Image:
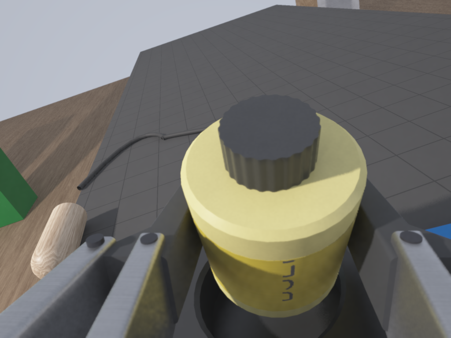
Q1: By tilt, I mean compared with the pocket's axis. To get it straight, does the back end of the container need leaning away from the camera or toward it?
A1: Away from the camera

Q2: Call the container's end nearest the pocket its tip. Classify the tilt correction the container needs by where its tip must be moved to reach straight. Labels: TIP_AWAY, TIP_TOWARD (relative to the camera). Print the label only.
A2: TIP_TOWARD

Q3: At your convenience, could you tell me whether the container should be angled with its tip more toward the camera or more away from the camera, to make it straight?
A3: Toward

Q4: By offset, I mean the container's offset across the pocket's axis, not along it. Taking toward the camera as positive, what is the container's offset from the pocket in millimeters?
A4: -5.3 mm

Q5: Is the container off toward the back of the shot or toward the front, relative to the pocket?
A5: Toward the back

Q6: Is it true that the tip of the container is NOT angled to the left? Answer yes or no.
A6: no

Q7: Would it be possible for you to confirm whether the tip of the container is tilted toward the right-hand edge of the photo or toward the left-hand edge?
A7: It is tilted toward the left-hand edge.

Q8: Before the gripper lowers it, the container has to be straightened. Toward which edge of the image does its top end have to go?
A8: Left

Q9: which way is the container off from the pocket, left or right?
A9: right
